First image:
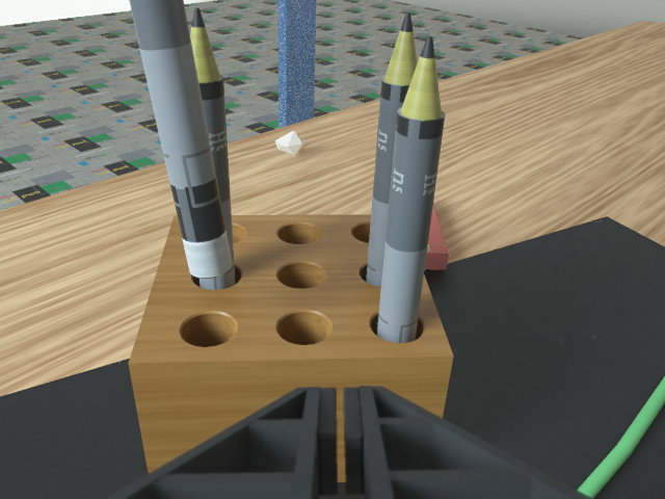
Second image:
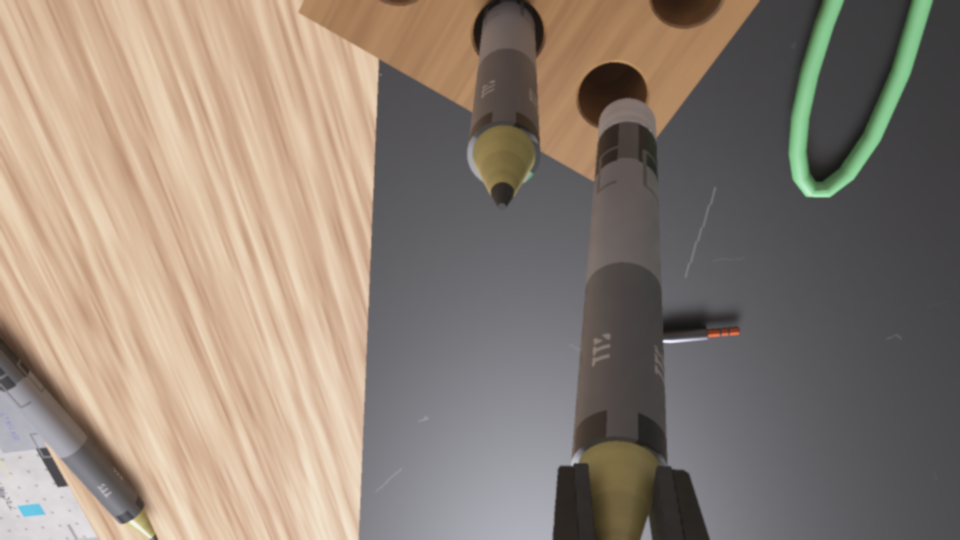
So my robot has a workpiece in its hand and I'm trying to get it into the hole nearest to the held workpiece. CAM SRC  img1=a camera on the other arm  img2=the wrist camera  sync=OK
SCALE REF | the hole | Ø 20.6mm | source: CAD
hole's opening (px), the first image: [208, 328]
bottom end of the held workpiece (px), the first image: [211, 269]
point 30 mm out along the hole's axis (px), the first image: [202, 262]
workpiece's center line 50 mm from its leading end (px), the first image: [184, 135]
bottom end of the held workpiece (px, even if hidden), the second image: [627, 123]
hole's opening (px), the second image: [612, 96]
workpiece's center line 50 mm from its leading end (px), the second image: [625, 220]
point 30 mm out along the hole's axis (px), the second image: [622, 135]
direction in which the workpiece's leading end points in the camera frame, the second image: [0.14, -0.57, 0.81]
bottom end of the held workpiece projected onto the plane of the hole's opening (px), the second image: [618, 88]
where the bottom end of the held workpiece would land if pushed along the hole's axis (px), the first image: [216, 328]
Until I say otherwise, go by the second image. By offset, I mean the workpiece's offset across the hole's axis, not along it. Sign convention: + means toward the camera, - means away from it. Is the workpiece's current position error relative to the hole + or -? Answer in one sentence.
The error is +.
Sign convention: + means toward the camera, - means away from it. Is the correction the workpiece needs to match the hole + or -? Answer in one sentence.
The correction is -.
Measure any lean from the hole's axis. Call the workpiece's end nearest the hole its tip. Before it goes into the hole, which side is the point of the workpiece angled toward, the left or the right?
It's angled toward the right.
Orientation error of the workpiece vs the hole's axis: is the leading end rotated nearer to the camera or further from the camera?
nearer
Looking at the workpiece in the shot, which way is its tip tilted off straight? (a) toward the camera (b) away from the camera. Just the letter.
a
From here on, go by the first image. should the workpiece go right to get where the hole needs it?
no
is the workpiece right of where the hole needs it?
yes
